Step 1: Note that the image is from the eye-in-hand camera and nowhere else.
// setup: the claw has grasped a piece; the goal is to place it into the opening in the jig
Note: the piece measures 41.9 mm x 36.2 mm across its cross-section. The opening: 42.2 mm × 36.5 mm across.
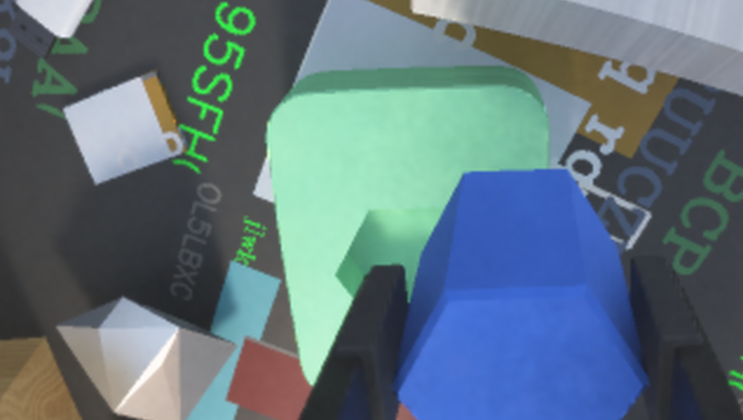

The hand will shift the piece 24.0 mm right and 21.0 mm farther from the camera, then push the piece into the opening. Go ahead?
No. That move goes the wrong way. Swing the piece's rear end 3° right, pivoting on its leading end. Turn it 3° clockwise, as seen from its rear end. Move the piece 24.0 mm left and 21.0 mm farther from the camera. Then push it straight in.
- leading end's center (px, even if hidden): (518, 247)
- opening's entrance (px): (415, 273)
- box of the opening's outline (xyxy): [338, 207, 492, 333]
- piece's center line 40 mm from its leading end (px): (519, 356)
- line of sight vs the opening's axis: 30°
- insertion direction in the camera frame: [-0.08, -0.52, 0.85]
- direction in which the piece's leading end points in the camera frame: [-0.03, -0.52, 0.86]
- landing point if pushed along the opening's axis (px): (512, 199)
